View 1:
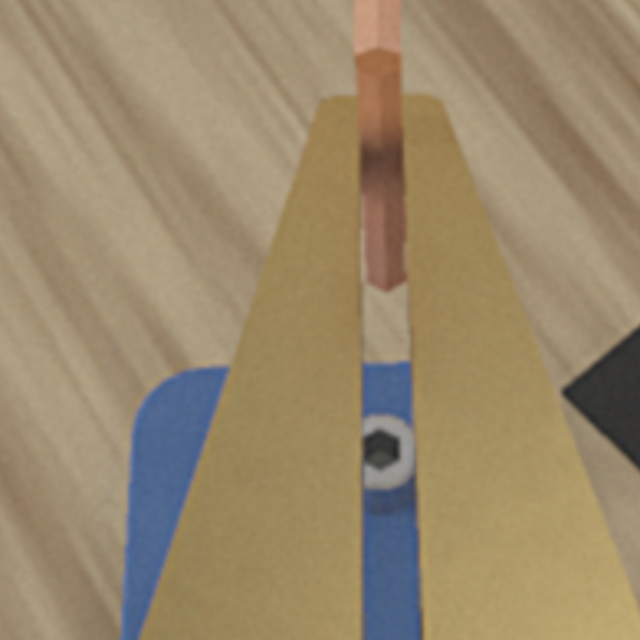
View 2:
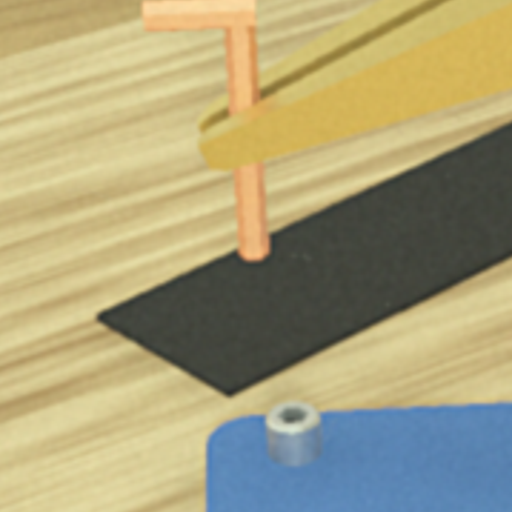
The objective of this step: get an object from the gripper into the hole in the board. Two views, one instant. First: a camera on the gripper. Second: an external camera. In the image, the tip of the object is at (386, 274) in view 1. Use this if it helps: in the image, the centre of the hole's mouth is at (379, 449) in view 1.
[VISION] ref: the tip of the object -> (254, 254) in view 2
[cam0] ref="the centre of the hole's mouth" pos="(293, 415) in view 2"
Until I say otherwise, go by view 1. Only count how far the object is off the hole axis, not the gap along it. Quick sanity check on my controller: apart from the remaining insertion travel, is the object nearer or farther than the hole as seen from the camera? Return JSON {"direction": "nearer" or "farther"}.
{"direction": "farther"}

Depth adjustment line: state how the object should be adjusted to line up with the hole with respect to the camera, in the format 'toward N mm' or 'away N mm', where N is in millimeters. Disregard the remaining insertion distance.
toward 3.7 mm

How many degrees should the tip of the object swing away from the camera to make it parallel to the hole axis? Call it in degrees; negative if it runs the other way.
0.1

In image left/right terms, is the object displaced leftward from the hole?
No

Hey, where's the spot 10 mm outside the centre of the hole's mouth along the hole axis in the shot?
(378, 393)

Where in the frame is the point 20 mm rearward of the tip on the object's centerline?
(381, 131)

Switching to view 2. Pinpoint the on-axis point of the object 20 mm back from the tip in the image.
(244, 102)

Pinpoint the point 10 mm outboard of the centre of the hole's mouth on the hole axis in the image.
(289, 346)

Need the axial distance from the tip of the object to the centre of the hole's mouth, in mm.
22.7

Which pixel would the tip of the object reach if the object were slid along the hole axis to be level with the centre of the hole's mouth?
(263, 412)

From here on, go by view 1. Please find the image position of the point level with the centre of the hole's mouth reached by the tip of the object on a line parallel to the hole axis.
(389, 409)

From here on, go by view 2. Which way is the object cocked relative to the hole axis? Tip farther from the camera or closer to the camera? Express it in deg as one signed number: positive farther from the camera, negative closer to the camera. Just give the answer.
0.4

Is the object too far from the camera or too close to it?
Too far from the camera, by 0.9 mm.

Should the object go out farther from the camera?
No
